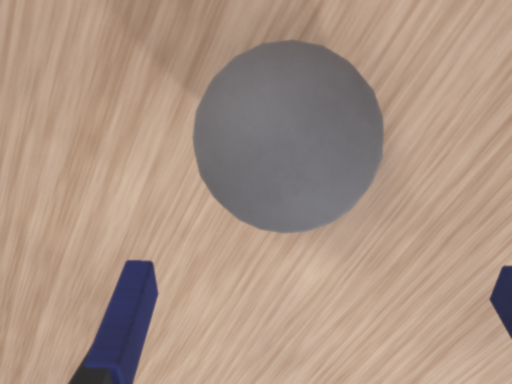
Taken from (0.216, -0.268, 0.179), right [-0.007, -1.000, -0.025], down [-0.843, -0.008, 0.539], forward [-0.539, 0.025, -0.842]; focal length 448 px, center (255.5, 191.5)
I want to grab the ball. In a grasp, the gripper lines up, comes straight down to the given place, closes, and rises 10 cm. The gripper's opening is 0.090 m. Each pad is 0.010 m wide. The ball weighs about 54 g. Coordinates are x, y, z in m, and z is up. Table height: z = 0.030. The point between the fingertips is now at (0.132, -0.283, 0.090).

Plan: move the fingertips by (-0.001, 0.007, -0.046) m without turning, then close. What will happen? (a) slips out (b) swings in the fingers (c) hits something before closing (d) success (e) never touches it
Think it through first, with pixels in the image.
Open fingertips: (164, 190) and (419, 192)
Their height above the table: 0.015 m
Way in: clear.
The fingers overlap it by 0.030 m from their tips.
They meet a corner or a slope.
That's too steep for friction to hold.
Answer: a
